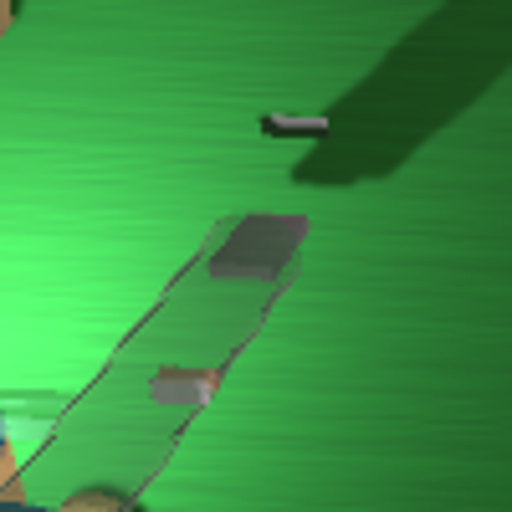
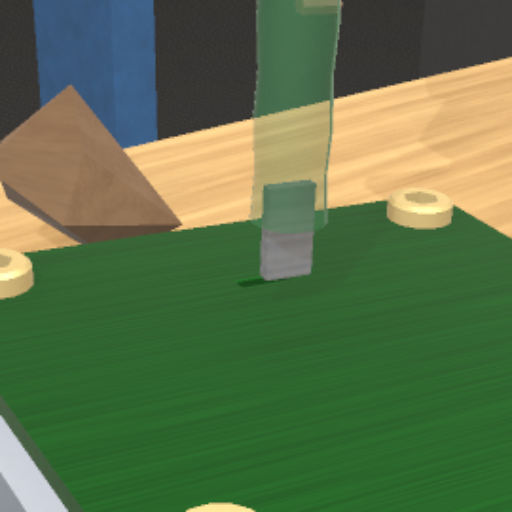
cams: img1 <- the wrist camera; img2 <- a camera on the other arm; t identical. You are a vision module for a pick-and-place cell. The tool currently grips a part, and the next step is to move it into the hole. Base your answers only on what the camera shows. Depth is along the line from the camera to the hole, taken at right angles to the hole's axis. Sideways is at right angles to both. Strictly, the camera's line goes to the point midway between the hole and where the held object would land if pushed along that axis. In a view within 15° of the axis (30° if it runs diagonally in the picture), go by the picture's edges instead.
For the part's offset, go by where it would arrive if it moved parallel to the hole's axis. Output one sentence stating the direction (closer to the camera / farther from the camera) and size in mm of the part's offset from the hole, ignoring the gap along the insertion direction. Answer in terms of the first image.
The part is 5 mm farther from the camera.
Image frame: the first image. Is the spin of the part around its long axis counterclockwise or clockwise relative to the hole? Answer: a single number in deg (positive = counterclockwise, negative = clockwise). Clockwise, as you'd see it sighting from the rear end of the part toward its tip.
0
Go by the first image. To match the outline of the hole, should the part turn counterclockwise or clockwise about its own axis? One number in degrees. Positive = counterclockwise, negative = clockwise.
0
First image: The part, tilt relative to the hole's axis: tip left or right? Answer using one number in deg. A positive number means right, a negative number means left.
-1
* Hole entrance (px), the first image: (294, 127)
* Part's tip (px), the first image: (279, 220)
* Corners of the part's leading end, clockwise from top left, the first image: (248, 212), (308, 215), (311, 229), (250, 226)
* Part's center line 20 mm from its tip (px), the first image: (172, 362)
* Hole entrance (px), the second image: (262, 279)
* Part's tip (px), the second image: (285, 275)
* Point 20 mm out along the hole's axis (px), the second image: (268, 50)
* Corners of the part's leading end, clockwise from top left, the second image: (259, 276), (304, 269), (311, 274), (265, 281)
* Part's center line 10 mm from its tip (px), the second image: (291, 159)
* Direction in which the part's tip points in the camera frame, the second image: [-0.09, 0.85, 0.52]
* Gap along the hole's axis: 3 mm
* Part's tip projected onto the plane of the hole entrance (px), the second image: (284, 307)
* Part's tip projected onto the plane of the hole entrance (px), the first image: (294, 202)
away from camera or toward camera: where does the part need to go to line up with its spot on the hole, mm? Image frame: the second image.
away from camera, 6 mm
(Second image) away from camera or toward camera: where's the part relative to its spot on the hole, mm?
toward camera, 6 mm
